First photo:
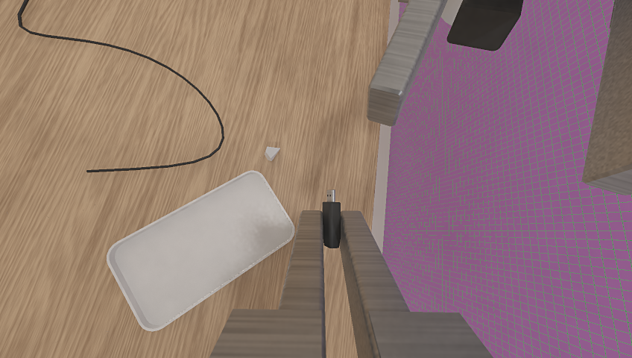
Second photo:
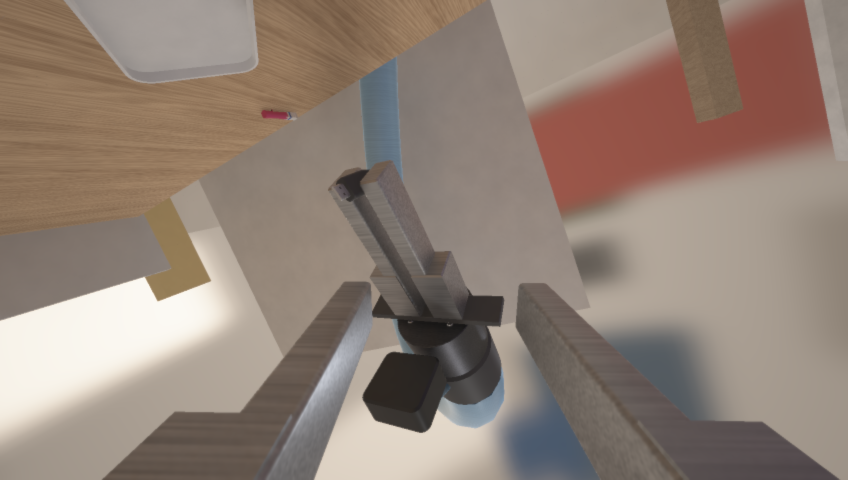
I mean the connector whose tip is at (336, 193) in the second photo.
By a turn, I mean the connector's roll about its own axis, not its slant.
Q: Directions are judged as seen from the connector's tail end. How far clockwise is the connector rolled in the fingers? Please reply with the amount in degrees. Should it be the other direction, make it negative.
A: 21

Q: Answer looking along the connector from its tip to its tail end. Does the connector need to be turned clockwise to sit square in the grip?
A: Yes
